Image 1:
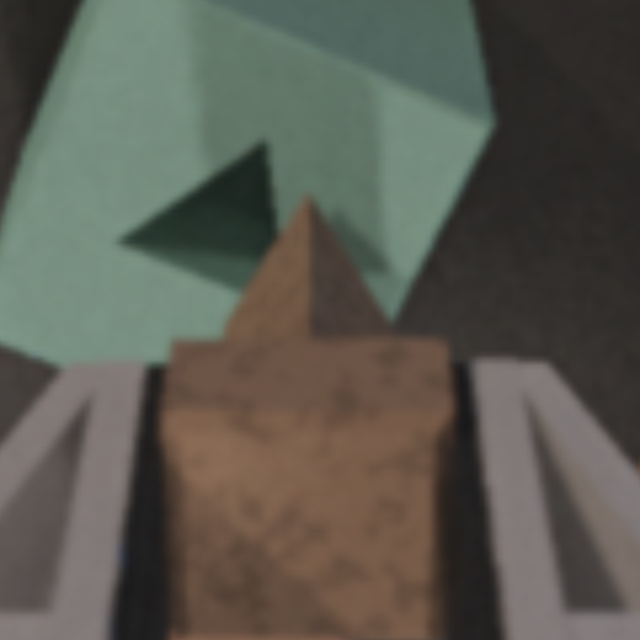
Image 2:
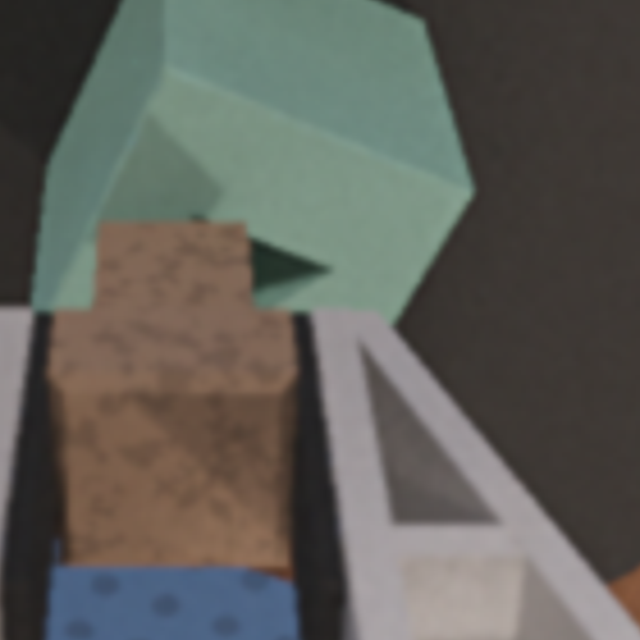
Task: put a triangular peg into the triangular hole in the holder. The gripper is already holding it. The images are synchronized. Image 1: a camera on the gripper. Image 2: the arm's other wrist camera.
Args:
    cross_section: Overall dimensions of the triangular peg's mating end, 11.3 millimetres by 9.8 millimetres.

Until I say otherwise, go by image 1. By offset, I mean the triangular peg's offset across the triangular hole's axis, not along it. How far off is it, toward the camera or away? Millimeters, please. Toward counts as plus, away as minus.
-2.5 mm
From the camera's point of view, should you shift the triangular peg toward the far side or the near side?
The near side
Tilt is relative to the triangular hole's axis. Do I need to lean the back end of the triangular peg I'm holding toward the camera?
Yes.
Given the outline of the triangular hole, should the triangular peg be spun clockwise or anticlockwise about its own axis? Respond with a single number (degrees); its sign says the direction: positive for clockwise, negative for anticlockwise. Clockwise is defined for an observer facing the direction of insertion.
24
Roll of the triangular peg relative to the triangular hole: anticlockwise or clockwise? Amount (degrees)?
24 degrees anticlockwise
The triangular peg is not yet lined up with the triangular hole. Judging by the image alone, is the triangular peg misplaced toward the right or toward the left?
Toward the right
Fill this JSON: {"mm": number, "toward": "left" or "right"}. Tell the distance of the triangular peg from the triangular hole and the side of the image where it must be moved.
{"mm": 5.8, "toward": "left"}
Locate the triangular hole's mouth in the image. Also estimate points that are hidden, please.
(223, 232)
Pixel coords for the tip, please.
(308, 281)
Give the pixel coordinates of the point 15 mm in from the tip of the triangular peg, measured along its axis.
(308, 398)
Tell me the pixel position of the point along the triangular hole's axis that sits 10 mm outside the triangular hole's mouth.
(216, 299)
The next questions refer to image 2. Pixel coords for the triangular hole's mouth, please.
(243, 278)
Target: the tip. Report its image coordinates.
(172, 258)
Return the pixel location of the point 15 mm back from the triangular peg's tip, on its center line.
(172, 359)
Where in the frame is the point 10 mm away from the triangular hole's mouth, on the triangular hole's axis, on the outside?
(248, 347)
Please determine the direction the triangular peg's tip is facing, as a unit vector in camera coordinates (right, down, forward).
[0.00, -0.53, 0.85]
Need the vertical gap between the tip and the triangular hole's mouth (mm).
1.7
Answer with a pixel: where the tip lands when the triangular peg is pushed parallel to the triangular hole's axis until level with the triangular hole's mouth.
(172, 247)
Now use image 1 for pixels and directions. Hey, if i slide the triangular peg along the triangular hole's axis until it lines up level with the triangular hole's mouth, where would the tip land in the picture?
(308, 270)
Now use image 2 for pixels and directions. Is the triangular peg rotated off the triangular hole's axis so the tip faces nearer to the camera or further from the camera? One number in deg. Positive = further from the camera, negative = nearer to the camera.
2
